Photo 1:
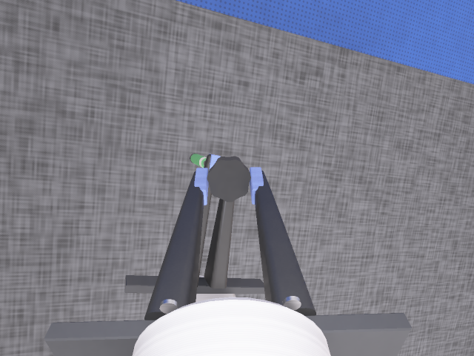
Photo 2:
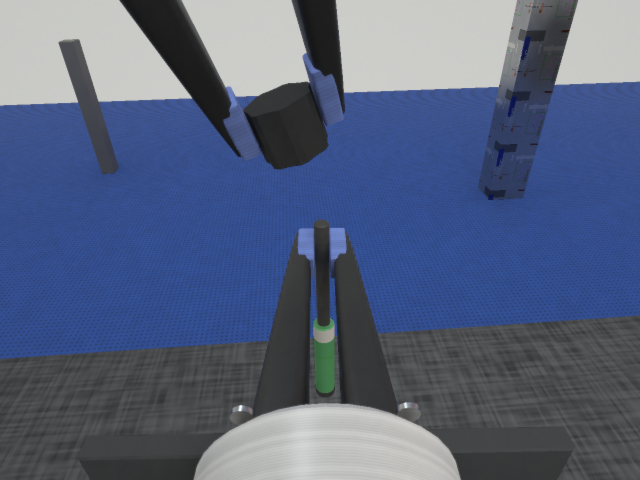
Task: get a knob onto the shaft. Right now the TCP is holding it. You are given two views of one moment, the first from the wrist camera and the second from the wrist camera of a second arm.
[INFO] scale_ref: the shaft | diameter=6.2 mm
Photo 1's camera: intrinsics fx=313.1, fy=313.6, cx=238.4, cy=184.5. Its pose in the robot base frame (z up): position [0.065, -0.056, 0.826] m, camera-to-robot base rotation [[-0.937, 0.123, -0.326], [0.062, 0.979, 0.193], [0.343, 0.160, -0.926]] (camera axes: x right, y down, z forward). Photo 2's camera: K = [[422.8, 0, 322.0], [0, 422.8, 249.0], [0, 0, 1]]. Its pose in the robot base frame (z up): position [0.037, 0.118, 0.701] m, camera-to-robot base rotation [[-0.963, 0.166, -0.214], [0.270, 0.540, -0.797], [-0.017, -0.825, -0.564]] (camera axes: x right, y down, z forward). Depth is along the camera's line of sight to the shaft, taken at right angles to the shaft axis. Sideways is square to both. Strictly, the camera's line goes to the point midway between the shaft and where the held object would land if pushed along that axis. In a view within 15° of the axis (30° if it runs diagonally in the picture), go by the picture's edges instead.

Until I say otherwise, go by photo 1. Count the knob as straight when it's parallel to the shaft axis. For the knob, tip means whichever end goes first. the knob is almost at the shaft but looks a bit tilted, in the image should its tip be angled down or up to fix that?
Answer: its tip should be angled down.
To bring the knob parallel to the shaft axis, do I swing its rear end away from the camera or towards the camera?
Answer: away
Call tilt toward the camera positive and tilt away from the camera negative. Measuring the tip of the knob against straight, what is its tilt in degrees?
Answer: -16.1°
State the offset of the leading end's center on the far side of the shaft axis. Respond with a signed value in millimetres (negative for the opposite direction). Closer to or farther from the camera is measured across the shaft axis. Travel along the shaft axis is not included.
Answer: -7.8
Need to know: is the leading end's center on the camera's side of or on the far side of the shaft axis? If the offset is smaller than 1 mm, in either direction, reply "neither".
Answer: camera's side
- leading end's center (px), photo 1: (229, 174)
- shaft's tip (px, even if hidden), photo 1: (225, 171)
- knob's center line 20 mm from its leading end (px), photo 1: (229, 180)
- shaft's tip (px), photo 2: (321, 222)
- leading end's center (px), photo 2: (298, 150)
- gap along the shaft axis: 29.9 mm
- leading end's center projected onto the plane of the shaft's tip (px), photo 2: (302, 221)
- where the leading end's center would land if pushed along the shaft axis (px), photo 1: (215, 168)
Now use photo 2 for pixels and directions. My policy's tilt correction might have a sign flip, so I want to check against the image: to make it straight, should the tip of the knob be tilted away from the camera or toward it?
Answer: The tip should be tilted toward the camera.
